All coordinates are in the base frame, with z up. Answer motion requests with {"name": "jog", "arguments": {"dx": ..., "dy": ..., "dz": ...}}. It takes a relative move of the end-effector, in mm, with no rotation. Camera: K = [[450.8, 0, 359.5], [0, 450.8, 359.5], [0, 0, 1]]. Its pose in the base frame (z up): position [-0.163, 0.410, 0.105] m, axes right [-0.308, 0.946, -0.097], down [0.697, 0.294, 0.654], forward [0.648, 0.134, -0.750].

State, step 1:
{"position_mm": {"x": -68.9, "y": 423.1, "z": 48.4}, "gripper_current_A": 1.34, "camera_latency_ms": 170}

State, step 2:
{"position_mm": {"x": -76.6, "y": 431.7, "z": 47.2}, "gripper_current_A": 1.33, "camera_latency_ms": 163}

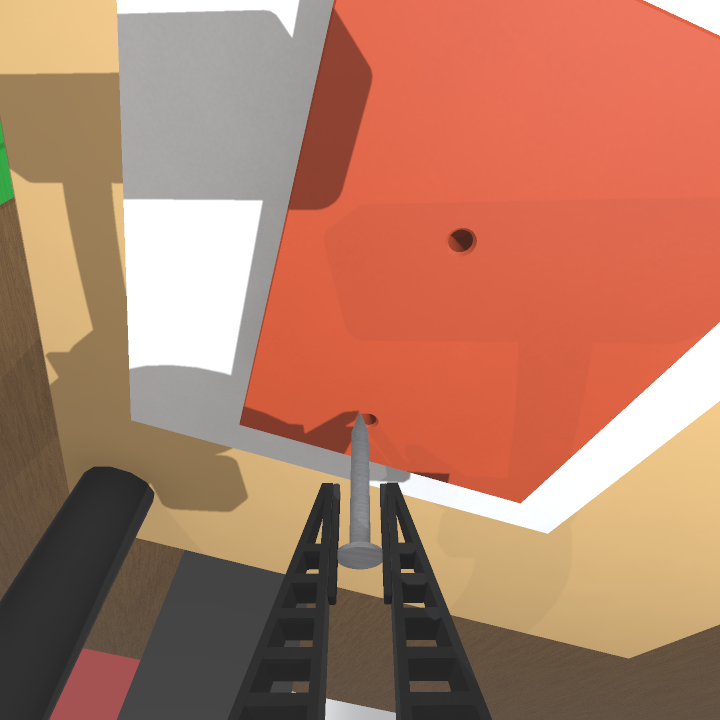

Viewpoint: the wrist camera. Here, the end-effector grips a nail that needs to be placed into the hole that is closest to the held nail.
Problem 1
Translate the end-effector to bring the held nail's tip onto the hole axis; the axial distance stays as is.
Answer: {"name": "jog", "arguments": {"dx": 3.2, "dy": 3.1, "dz": 0.0}}
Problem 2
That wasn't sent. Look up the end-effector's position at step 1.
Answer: {"x": -68.9, "y": 423.1, "z": 48.4}
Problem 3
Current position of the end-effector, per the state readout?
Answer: {"x": -76.6, "y": 431.7, "z": 47.2}
